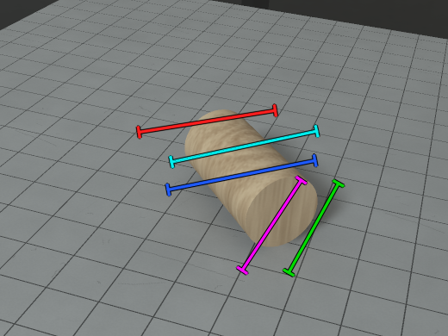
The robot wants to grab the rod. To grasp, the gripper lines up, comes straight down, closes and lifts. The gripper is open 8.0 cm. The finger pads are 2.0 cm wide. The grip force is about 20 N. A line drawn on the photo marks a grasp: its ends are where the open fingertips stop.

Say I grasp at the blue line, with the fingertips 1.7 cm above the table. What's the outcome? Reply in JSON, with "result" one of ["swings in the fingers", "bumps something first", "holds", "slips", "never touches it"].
{"result": "holds"}
